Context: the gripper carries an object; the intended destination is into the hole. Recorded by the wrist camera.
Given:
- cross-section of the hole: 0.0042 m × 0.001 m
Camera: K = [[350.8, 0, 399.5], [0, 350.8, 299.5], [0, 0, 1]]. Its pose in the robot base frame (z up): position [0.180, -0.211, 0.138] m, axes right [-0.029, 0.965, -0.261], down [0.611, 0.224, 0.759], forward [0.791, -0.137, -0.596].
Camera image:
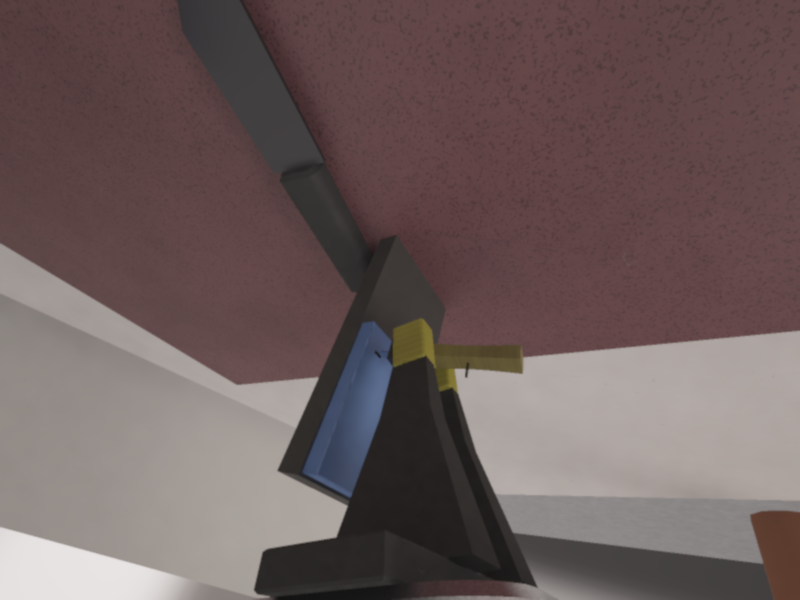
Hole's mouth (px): (377, 354)
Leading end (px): (382, 354)
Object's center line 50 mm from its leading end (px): (514, 359)
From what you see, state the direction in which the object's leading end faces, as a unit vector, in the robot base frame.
[0.37, -0.93, 0.01]
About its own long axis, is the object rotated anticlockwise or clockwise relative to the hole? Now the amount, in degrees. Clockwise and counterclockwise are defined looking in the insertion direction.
Can't tell exactly from this view: probably between 23 degrees clockwise and 16 degrees anticlockwise. I'd look again from closer, or from another side.
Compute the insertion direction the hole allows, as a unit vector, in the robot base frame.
[0.53, -0.85, 0.00]
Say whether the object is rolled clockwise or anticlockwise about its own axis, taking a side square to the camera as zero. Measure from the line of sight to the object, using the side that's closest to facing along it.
Clockwise
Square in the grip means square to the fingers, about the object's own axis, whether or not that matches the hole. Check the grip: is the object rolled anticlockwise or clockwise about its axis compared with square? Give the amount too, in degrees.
Unclear from this view: somewhere between 12 degrees clockwise and 28 degrees anticlockwise. A closer look or another angle would help.
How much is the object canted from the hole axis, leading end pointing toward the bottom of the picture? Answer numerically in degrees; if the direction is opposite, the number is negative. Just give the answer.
-5
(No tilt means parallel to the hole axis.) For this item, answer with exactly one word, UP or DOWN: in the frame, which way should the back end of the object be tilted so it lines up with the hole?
UP
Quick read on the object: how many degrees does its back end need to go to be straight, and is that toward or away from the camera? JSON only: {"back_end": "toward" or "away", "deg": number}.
{"back_end": "toward", "deg": 9}
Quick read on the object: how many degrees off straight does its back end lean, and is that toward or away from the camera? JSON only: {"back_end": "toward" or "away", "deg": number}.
{"back_end": "away", "deg": 9}
